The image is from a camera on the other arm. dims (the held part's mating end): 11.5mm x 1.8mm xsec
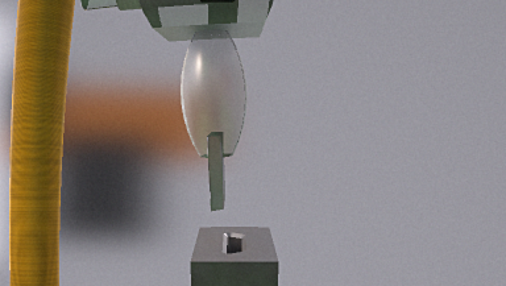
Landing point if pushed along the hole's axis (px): x=218, y=248
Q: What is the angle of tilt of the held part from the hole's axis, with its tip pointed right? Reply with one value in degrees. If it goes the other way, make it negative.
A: 2
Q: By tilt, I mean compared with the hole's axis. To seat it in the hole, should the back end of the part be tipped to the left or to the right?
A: right
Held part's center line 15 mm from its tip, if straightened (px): x=218, y=96
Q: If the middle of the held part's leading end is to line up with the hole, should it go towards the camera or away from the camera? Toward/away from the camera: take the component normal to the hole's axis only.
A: Away
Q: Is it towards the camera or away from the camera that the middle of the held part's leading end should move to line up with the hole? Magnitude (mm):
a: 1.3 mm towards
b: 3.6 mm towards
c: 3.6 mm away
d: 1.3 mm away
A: c
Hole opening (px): x=234, y=242
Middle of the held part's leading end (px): x=218, y=203
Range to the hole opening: 8.6 cm
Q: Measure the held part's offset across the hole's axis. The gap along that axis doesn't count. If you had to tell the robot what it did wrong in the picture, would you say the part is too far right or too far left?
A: I'd say it's too far left.
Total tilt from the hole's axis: 2°
